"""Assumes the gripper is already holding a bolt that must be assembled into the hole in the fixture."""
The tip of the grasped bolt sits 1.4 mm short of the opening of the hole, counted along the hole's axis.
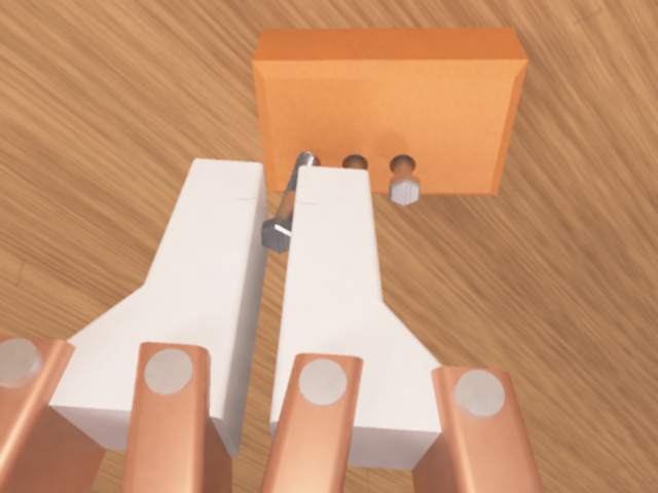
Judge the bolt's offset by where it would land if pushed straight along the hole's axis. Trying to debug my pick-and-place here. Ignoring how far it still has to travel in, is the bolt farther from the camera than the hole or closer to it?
Closer
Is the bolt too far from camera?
No
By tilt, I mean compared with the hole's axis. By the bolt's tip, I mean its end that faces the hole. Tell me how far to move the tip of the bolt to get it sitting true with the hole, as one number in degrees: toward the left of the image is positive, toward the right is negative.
7°
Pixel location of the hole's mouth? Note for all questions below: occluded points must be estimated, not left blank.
[308, 164]
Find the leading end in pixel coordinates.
[306, 158]
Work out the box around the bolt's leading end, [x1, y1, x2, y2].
[297, 150, 315, 166]
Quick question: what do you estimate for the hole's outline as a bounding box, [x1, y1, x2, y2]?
[295, 154, 320, 175]
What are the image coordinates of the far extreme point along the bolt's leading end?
[305, 166]
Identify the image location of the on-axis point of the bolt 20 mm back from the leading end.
[277, 240]
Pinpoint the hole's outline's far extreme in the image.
[306, 175]
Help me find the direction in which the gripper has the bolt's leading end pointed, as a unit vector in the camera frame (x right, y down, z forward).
[0.17, -0.67, 0.72]
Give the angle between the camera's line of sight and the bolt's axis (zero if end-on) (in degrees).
36°
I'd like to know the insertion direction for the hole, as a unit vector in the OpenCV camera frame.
[0.05, -0.69, 0.73]
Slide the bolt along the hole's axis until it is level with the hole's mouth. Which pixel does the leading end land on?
[307, 153]
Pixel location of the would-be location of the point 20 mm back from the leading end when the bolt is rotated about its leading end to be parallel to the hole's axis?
[295, 242]
